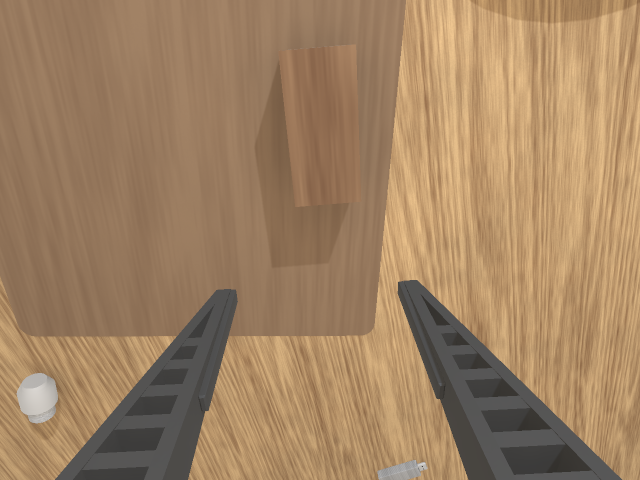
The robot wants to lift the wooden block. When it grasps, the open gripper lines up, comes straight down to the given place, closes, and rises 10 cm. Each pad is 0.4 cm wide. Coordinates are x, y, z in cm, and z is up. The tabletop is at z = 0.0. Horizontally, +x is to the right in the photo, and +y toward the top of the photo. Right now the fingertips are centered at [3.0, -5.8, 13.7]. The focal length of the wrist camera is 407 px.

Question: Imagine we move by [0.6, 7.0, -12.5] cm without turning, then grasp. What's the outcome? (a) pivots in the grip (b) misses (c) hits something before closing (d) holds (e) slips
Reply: b

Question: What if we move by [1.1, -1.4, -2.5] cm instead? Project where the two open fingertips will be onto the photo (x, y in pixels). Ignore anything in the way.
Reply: [282, 287] and [410, 281]

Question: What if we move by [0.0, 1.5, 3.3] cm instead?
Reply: [202, 326] and [438, 314]

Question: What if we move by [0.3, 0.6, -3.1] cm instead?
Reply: [258, 229] and [388, 223]

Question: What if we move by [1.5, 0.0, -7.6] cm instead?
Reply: [297, 199] and [396, 195]

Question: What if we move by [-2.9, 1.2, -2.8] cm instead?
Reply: [154, 217] and [292, 211]

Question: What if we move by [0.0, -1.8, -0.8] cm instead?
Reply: [246, 329] and [387, 322]

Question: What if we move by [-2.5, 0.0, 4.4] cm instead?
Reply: [56, 436] and [308, 423]

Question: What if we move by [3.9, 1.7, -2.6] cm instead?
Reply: [368, 202] and [506, 196]
